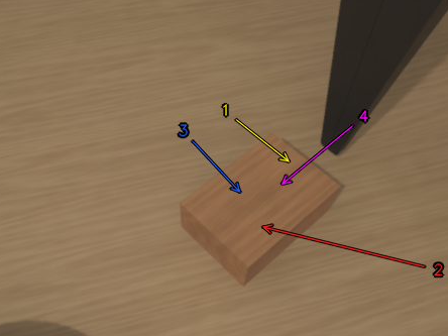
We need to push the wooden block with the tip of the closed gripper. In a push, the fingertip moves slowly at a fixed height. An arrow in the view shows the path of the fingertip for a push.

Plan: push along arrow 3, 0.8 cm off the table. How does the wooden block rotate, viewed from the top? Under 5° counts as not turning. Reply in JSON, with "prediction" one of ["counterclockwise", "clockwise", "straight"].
{"prediction": "straight"}
